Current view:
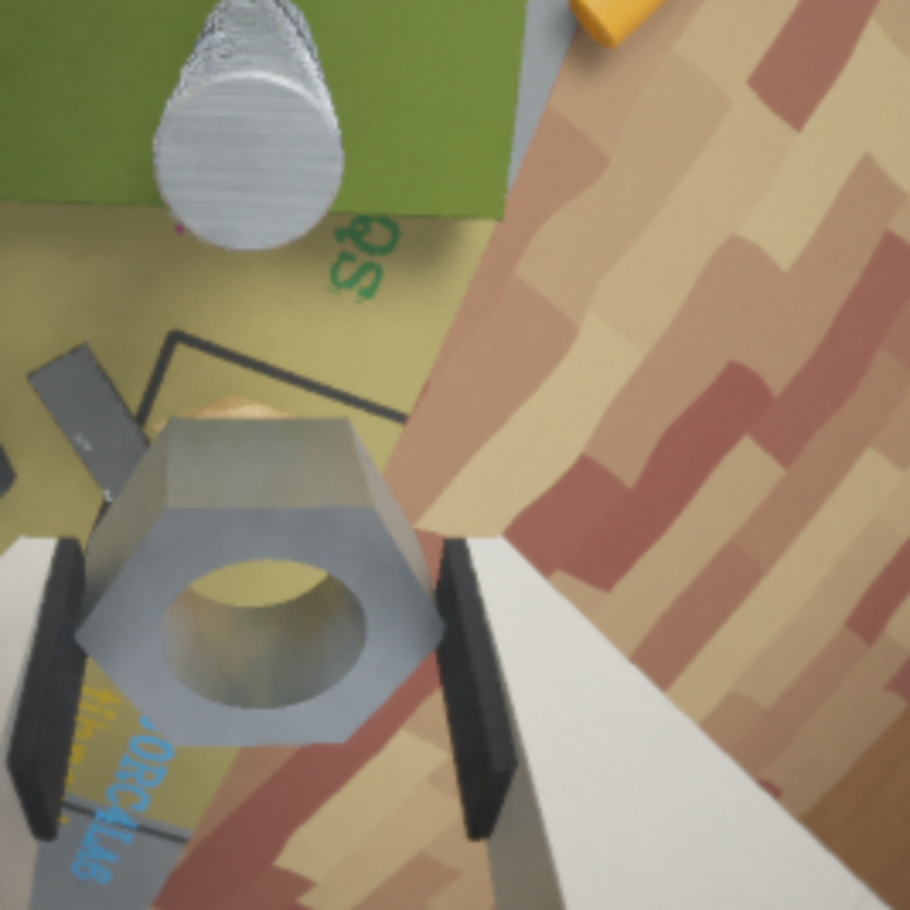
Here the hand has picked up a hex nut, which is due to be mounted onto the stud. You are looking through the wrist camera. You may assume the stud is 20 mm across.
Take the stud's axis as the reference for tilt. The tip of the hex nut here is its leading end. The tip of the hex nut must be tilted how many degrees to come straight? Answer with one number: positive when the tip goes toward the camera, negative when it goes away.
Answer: +2°
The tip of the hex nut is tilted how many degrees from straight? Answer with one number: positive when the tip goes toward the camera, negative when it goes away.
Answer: -2°
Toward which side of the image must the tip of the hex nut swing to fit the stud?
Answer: Right
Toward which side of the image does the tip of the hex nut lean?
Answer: Left
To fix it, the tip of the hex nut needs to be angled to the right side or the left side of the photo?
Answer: It needs to be angled to the right side.
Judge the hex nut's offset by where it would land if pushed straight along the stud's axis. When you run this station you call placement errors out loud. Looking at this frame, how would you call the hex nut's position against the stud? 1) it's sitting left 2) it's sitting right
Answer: 2
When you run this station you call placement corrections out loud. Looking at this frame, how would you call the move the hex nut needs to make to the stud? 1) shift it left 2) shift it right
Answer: 1
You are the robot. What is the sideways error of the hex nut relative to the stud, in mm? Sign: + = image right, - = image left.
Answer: +2 mm
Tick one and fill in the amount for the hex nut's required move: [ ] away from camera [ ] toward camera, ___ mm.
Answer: Toward camera, 41 mm
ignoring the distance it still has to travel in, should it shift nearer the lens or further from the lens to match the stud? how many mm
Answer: nearer the lens, 41 mm
